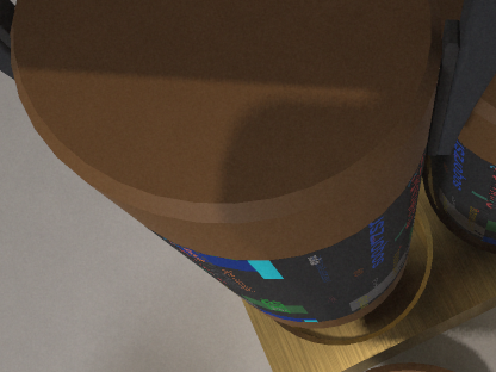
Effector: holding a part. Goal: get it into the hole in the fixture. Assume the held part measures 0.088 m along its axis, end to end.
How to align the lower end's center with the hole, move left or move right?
right
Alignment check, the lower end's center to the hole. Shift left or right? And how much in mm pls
3.9 mm right
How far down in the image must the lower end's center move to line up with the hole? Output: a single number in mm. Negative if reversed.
0.5
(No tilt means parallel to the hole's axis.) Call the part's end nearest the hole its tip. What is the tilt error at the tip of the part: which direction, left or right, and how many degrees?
Left, 8°
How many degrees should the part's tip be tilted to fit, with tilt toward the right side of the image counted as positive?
8°
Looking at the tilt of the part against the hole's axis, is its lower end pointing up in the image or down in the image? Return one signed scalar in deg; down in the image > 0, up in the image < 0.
4
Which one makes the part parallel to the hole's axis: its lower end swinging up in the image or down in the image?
up
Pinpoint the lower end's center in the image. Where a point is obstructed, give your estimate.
(318, 240)
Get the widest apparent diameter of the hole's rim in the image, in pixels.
177
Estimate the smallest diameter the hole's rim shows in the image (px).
169
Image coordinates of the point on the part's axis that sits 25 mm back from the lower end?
(306, 208)
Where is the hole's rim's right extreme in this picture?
(427, 249)
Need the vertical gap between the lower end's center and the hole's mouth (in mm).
13.3
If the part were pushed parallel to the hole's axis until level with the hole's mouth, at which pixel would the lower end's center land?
(328, 250)
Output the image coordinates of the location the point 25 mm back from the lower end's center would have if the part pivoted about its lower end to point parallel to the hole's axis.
(293, 214)
